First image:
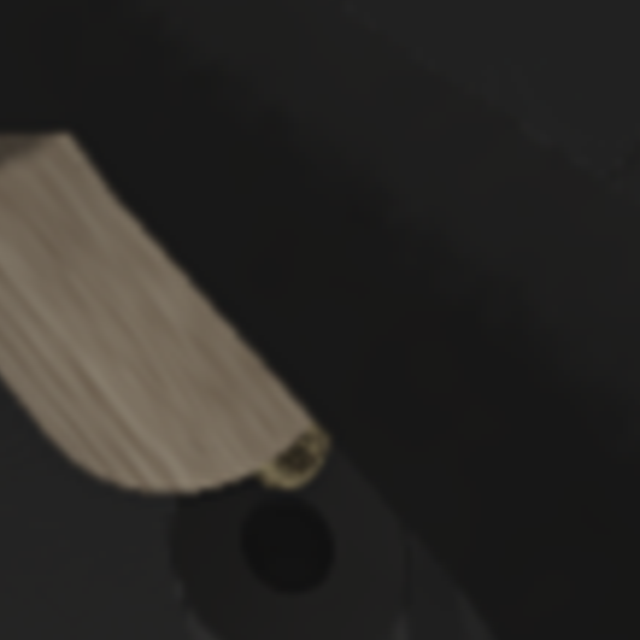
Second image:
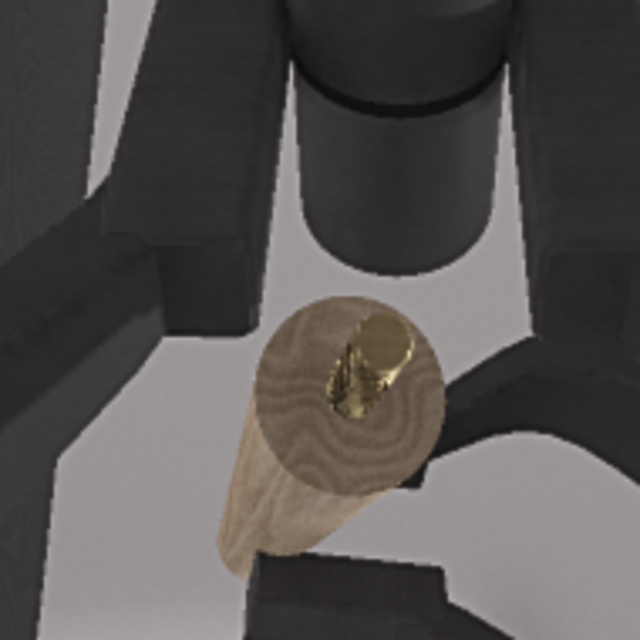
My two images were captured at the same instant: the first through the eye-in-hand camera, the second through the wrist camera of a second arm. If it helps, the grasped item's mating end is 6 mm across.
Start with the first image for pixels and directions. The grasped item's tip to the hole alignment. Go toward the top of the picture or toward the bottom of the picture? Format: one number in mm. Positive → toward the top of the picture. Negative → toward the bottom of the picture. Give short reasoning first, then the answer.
Tip at [283, 442], hole at [287, 543]
Gap along the axis ≈ 21.1 mm
Pushed straight in, it lands at [292, 526]
Its miss has a component of 17.0 px toward the top of the picture
Scale that way ≈ 15.52 px/mm
Offset = 17.0 / 15.52 = 1.1 mm
Answer: -1.1

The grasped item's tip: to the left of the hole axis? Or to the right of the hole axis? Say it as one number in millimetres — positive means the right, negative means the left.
0.6

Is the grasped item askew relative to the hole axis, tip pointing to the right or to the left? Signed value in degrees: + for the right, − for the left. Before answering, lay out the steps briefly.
Tip at [283, 442]
30 mm back along its center line: [101, 211]
If it were straight, that would be at [265, 285]
The difference has a component of 150.6 px to the left
At about 18.2 px/mm, that's 150.6 / 18.2 = 8.3 mm
Its tail end leans asin(8.3 / 30) = 16° that way, so its tip points to the right
Answer: 16

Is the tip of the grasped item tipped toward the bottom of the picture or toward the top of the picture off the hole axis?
Down

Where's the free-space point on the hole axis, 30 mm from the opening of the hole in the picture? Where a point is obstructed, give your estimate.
[272, 421]

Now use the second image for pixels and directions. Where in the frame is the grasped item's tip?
[384, 341]

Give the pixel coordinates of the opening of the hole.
[396, 198]

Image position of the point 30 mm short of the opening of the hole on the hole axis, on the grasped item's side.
[394, 385]

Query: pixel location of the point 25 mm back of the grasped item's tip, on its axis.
[341, 406]

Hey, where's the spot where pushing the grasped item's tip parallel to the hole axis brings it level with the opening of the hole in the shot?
[384, 204]

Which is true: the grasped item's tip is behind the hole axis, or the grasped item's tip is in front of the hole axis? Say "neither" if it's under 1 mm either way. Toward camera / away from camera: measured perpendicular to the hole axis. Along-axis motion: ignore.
neither
